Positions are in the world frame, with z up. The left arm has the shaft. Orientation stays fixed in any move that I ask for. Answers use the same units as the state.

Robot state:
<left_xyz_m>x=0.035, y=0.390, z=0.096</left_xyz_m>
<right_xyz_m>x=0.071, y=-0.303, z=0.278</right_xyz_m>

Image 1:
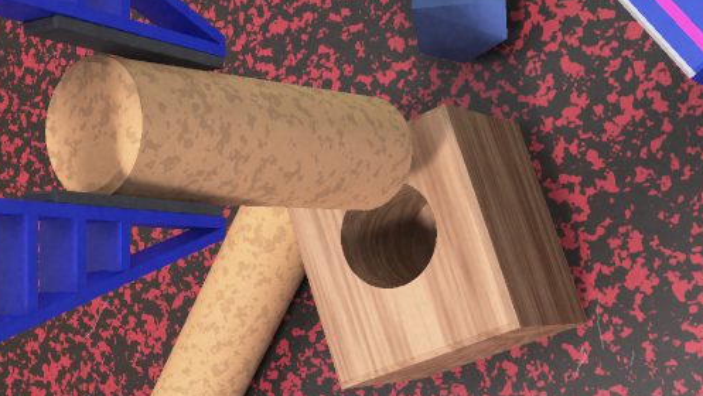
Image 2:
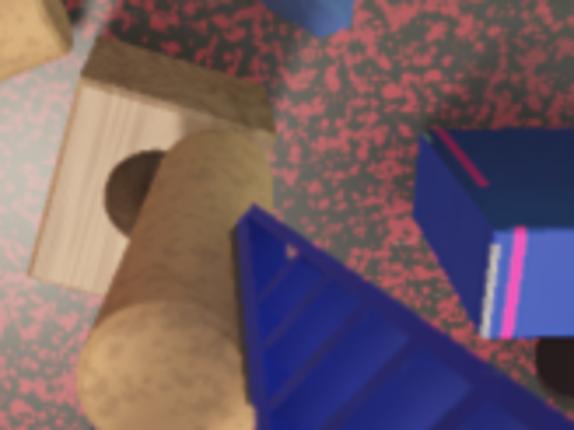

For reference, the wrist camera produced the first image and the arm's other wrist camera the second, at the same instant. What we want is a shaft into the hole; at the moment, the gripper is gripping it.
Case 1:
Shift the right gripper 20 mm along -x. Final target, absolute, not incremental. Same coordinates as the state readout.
x=0.051, y=-0.303, z=0.278
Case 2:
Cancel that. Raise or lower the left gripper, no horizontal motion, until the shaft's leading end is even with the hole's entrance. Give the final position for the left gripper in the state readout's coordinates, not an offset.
x=0.035, y=0.390, z=0.082
